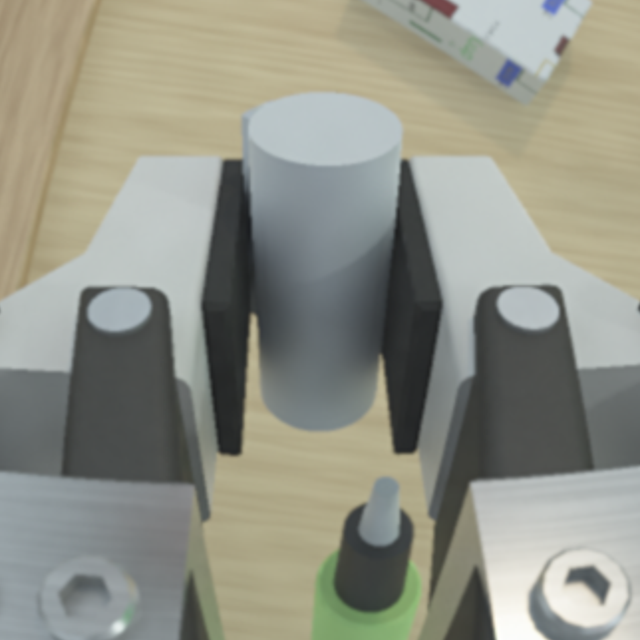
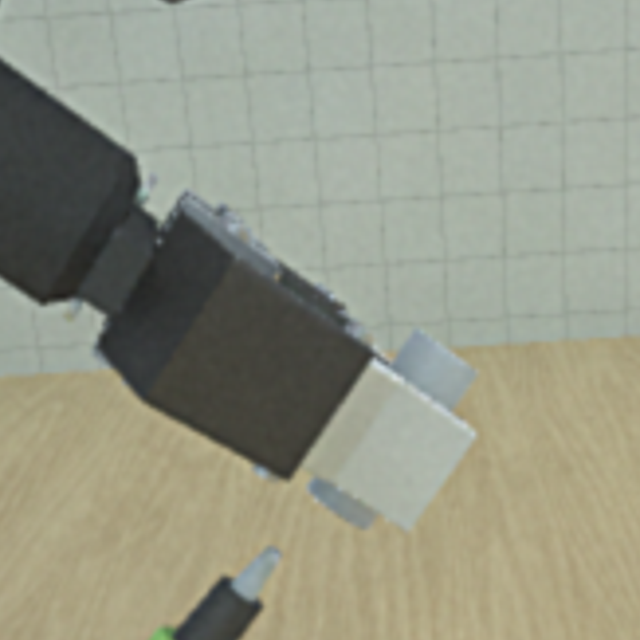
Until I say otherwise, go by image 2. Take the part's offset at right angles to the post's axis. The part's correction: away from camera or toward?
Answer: Toward the camera.

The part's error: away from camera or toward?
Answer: Away from the camera.

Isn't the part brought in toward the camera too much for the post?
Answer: No

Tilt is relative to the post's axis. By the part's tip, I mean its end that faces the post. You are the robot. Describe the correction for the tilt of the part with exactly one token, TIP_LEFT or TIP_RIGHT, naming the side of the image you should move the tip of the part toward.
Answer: TIP_LEFT

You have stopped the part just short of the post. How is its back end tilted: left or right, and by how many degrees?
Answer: Left, 4°

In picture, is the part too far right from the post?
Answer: Yes

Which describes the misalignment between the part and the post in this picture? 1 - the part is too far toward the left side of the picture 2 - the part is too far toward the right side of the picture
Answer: 2
